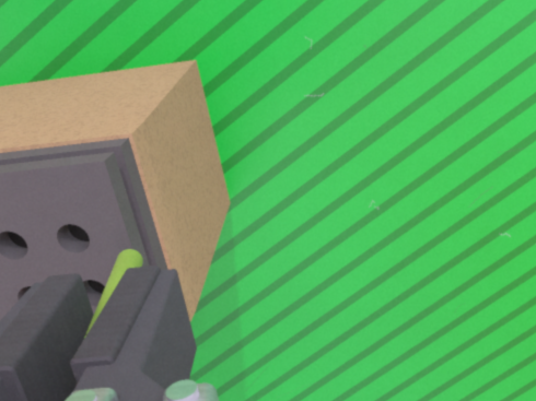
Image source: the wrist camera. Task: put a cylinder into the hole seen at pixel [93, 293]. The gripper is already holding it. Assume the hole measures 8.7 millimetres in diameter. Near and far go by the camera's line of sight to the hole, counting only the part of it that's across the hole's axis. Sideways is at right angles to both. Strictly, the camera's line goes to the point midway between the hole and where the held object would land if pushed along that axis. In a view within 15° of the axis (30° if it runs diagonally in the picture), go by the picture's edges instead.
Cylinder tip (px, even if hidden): x=130, y=260
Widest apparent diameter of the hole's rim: 33 px
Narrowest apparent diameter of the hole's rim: 25 px
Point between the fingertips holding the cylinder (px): x=117, y=317
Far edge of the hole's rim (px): x=85, y=303
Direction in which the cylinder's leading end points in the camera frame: [-0.23, -0.30, 0.93]
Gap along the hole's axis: 2.9 mm
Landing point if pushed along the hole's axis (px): x=133, y=255
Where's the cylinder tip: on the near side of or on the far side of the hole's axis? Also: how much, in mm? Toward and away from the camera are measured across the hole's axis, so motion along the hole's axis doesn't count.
17.9 mm to the near side
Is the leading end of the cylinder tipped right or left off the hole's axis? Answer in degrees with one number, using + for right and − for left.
-5
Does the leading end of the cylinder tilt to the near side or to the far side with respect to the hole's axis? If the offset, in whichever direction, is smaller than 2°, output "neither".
Far side
